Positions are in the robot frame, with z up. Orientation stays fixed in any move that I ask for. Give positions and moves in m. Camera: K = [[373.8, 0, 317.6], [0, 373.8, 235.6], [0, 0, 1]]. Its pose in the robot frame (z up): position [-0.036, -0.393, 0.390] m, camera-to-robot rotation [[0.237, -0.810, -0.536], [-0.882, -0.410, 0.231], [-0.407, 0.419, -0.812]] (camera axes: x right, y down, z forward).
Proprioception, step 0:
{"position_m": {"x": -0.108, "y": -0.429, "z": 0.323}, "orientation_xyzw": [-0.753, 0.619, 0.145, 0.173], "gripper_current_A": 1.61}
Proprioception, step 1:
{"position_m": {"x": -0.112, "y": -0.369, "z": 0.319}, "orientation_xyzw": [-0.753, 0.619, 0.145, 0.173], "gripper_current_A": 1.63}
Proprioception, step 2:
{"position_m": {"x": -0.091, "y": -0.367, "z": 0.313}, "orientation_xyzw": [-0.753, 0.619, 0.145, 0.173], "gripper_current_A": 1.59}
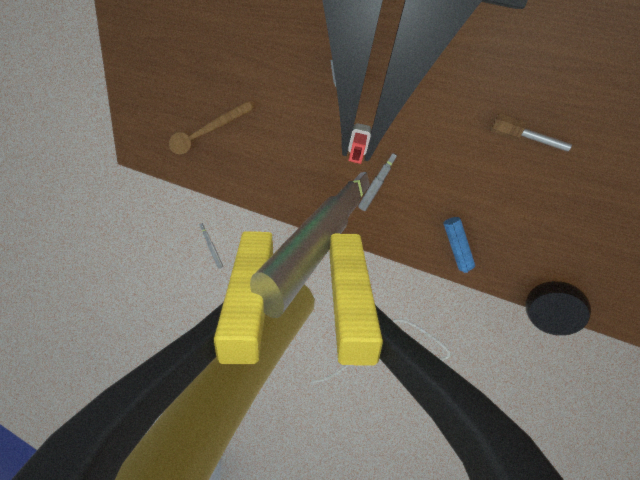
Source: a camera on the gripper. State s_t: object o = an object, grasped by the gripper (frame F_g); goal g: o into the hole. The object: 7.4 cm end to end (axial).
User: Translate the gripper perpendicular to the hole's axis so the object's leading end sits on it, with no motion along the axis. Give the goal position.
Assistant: {"x": -0.093, "y": -0.363, "z": 0.314}

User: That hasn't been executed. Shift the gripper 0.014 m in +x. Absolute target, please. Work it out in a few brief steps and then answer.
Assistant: Now at {"x": -0.091, "y": -0.367, "z": 0.313}
Move by {"x": 0.014, "y": 0.000, "z": 0.000}
x: -0.091 + 0.014 = -0.077
y: -0.367 + 0.000 = -0.367
z: 0.313 + 0.000 = 0.313
So: {"x": -0.077, "y": -0.367, "z": 0.313}
